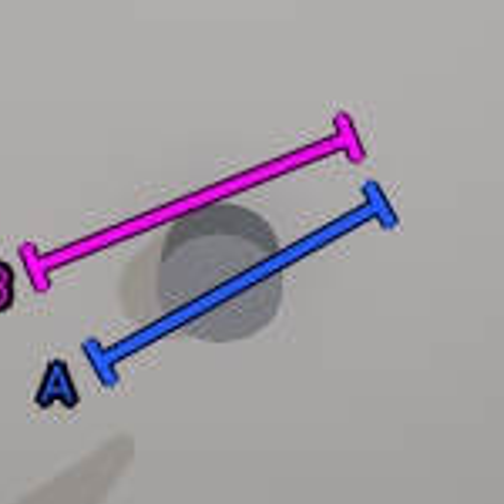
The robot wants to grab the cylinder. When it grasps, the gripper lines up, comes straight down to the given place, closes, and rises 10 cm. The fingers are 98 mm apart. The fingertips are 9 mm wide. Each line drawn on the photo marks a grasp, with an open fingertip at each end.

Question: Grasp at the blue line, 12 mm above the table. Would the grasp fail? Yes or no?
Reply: No
